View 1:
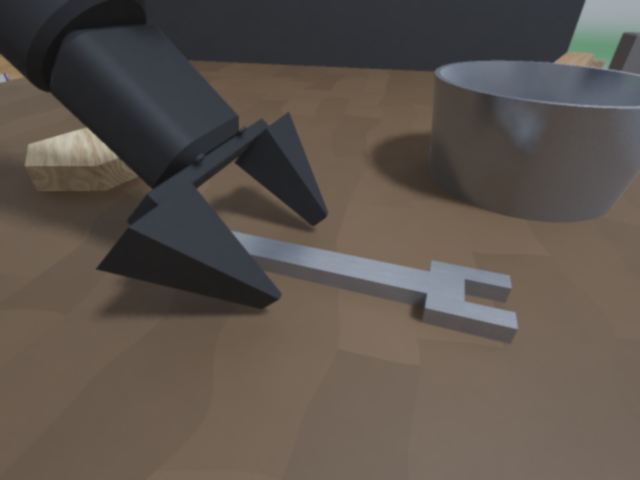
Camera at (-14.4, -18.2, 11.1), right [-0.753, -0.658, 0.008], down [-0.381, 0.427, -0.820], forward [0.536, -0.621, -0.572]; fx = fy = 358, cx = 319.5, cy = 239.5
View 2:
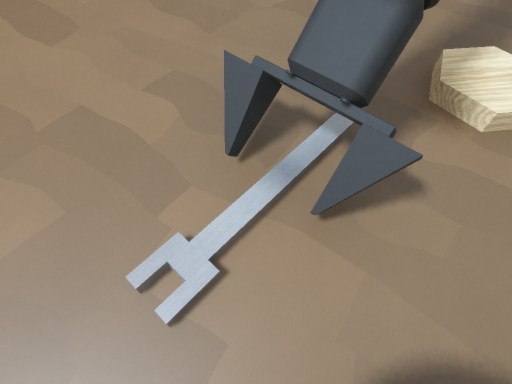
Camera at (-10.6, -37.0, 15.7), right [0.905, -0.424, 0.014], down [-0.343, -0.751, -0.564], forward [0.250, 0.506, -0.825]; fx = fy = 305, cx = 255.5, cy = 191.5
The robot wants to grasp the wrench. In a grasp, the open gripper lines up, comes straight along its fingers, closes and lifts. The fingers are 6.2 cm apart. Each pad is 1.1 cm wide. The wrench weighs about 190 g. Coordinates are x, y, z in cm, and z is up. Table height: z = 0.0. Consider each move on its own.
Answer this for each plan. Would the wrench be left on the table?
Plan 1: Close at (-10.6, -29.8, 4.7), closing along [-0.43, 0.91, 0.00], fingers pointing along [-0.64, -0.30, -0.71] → Yes
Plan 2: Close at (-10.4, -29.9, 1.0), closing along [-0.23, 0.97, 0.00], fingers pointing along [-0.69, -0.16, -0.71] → No
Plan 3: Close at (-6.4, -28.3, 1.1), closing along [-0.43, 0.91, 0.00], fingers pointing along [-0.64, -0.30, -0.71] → Yes
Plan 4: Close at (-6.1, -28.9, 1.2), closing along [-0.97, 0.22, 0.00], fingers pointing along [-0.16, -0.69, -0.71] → Yes
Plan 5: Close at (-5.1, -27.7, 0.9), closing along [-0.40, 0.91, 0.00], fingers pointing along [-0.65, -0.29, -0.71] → No
